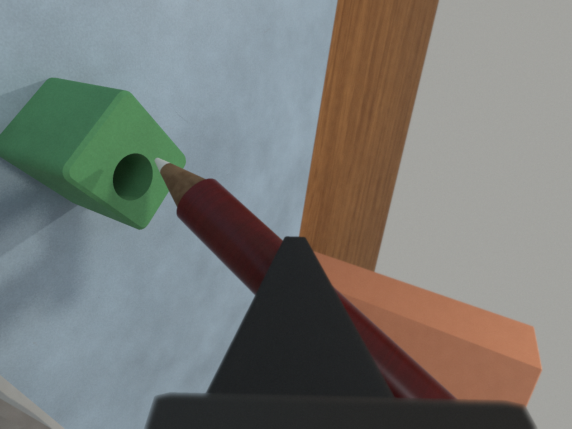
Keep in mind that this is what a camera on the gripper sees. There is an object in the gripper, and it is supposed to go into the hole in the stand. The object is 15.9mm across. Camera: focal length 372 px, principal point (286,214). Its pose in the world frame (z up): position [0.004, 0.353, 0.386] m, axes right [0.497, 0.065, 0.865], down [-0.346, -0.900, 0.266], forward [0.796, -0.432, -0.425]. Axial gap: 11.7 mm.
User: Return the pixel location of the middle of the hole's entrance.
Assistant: (133,177)
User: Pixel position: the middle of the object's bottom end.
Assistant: (156,159)
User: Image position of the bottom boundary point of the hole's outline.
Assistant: (127,200)
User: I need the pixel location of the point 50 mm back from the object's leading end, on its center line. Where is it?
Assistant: (266,264)
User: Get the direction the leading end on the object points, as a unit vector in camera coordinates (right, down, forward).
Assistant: [-0.71, -0.62, 0.32]
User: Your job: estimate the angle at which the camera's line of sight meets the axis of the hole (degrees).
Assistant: 42°
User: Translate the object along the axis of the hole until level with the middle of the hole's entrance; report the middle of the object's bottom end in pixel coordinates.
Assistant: (131,152)
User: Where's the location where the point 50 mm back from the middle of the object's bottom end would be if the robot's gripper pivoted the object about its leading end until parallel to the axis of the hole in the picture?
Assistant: (294,198)
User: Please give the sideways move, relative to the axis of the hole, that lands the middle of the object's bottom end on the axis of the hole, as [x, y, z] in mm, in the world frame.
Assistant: [-0.1, -8.6, 0.0]
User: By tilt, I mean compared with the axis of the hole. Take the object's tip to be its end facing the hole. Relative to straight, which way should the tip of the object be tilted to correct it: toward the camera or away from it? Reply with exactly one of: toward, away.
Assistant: away
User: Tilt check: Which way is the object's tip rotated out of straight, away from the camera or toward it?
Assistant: The tip is rotated 5° toward the camera.
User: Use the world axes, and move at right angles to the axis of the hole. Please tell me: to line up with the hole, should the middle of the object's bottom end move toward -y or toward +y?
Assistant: -y
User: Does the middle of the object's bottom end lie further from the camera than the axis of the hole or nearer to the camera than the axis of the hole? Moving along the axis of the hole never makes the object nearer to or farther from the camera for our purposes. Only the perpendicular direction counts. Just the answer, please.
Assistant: nearer
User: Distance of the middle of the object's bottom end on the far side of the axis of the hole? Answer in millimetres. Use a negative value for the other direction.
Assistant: -4
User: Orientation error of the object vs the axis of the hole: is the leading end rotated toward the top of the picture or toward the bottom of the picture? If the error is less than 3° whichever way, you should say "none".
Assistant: up
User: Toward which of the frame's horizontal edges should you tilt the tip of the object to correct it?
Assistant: Toward the bottom edge
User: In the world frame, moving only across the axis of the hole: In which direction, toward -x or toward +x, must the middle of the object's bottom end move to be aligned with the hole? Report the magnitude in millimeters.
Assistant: 0 mm
